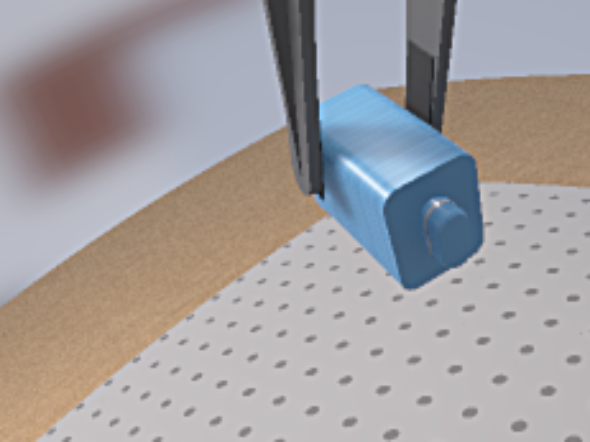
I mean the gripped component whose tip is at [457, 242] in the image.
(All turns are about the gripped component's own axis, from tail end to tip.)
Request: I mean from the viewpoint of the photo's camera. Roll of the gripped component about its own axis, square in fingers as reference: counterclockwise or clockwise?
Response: Counterclockwise
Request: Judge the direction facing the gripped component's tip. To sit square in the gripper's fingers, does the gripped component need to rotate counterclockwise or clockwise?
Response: Clockwise
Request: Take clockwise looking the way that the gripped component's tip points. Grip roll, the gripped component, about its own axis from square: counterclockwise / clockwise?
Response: Clockwise
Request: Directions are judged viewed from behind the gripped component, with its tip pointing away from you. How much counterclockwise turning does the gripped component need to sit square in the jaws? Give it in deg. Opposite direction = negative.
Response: 13
